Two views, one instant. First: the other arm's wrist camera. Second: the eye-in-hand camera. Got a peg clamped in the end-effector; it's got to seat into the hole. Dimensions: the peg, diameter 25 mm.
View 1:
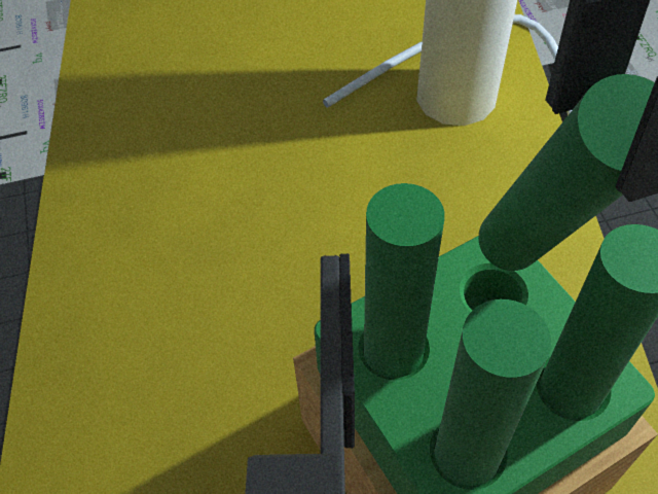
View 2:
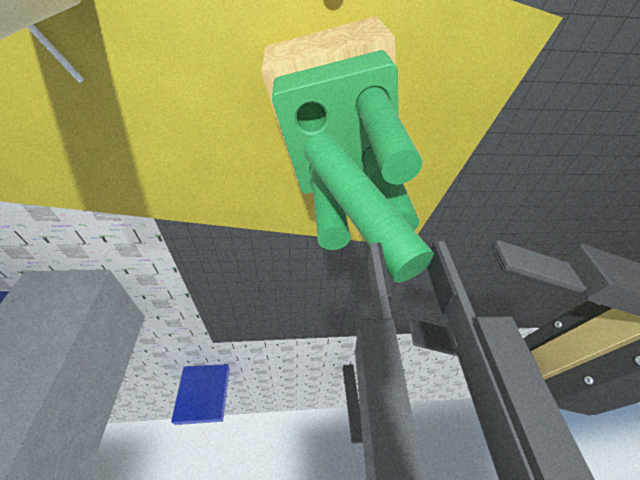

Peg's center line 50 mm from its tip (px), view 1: (548, 202)

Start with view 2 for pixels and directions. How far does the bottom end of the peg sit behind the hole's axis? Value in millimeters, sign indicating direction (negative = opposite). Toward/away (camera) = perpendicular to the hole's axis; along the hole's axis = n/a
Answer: 1.6

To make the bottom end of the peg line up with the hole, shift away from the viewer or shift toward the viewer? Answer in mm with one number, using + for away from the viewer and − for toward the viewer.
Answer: -1.6
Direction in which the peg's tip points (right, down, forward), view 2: [-0.43, -0.71, 0.56]
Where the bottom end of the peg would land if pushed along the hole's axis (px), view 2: (315, 120)

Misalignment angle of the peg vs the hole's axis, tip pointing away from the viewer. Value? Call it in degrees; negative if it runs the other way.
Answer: -7
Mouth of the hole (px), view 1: (493, 291)

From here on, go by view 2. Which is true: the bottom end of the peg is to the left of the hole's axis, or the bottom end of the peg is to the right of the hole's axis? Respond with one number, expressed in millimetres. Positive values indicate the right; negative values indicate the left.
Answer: 2.8

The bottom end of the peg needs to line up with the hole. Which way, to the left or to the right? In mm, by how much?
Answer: Left, 2.8 mm
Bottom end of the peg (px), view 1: (510, 238)
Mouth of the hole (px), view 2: (311, 119)
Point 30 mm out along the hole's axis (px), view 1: (504, 252)
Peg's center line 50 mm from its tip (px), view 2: (352, 189)
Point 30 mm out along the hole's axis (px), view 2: (314, 136)
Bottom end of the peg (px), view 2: (319, 147)
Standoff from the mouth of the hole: 44.2 mm

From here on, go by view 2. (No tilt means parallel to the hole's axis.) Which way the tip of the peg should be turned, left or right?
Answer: It should be turned to the right.

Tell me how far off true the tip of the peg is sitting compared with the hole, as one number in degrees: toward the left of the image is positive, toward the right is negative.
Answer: 20°
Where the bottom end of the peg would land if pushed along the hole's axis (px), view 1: (494, 298)
